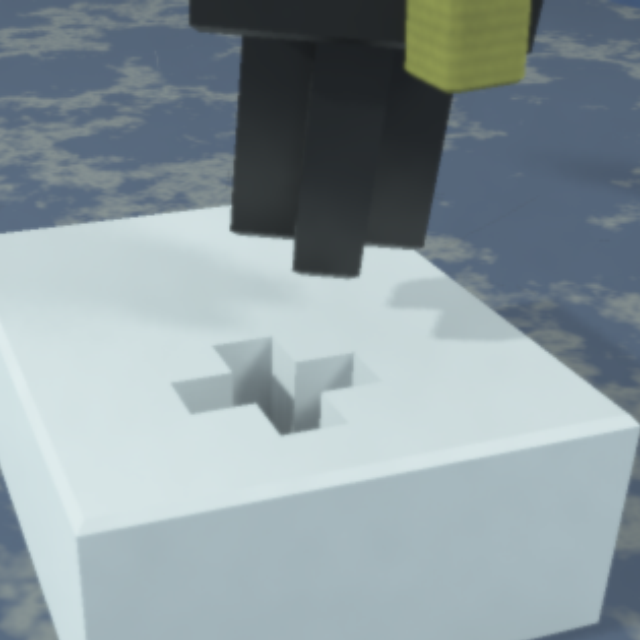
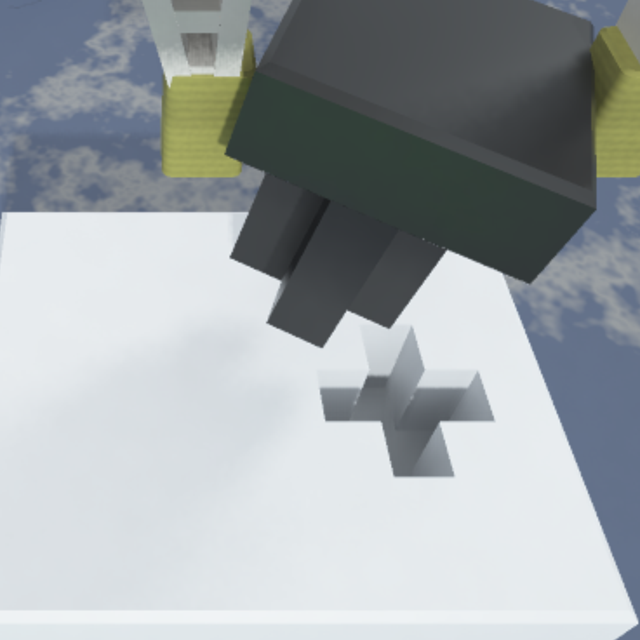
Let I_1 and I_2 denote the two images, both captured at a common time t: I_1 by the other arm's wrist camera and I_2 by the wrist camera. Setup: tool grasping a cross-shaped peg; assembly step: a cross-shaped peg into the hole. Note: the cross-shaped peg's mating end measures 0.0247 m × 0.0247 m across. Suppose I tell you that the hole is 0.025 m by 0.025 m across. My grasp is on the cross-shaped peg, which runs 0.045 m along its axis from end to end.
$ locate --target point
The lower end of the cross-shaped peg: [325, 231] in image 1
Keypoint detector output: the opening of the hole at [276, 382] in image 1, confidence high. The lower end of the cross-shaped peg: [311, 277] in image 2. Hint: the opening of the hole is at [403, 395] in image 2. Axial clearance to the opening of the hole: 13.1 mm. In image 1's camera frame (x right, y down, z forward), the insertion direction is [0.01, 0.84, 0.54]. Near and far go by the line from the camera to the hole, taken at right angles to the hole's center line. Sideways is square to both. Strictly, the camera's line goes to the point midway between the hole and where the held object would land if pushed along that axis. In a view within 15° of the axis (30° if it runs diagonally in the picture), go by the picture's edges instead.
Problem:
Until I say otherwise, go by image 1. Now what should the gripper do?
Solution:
Swing the cross-shaped peg's tail end 4 degrees left and 9 degrees to the far side, pivoting on its leading end. Turn it 23 degrees counterclockwise, as seen from its tail end. Shift the cross-shaped peg 5.7 mm left and 17.6 mm to the near side. Then guide it straight in.
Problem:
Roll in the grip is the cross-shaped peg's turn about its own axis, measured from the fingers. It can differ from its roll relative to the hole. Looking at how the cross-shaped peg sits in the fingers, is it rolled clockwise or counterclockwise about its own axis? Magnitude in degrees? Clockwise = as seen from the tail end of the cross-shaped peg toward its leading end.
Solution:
23 degrees clockwise
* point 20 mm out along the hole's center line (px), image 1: [279, 227]
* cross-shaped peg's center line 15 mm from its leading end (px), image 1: [339, 122]
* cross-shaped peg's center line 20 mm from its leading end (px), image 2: [361, 188]
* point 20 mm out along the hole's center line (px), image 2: [438, 320]
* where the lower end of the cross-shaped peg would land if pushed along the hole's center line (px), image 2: [299, 326]
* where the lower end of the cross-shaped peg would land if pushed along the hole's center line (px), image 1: [321, 323]
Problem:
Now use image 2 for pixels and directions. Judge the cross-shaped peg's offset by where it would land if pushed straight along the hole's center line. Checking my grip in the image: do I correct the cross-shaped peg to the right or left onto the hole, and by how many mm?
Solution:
Right, 17.9 mm
